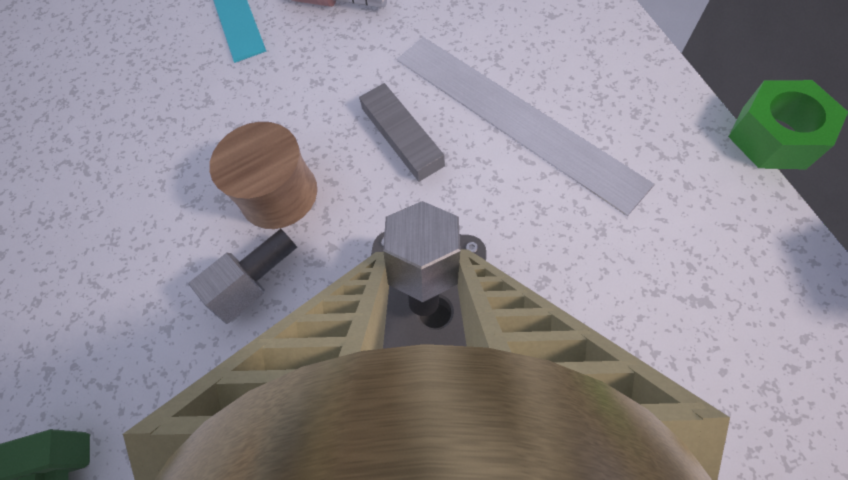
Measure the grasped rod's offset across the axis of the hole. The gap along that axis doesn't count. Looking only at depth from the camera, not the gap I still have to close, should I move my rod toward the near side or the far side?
Toward the near side.

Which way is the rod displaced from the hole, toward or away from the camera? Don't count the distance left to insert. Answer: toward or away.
away

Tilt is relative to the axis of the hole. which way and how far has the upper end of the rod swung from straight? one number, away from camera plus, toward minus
+12°

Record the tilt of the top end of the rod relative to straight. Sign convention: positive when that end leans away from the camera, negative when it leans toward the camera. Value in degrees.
12°

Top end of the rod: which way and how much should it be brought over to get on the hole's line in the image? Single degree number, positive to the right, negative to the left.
-6°

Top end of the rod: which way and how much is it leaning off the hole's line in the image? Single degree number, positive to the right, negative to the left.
6°

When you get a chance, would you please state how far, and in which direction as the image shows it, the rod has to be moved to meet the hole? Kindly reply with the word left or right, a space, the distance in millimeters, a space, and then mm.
right 3.1 mm
